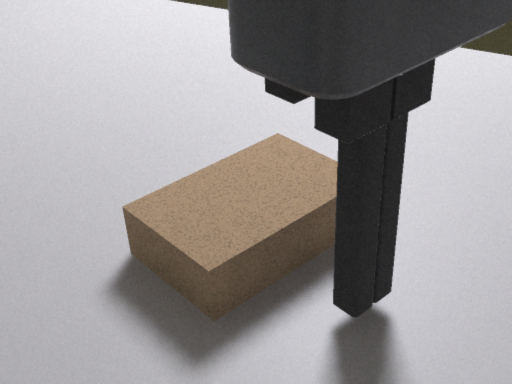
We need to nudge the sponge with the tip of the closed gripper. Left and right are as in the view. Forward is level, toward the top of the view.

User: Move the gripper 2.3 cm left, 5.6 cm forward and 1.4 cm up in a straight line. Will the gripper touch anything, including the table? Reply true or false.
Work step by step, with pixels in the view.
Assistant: Path of the gripper's tip: (362, 299) to (304, 207)
Height above the table: 0.7 cm to 2.1 cm
After 4.0 cm, a finger hits the sponge at (317, 206).
Answer: true
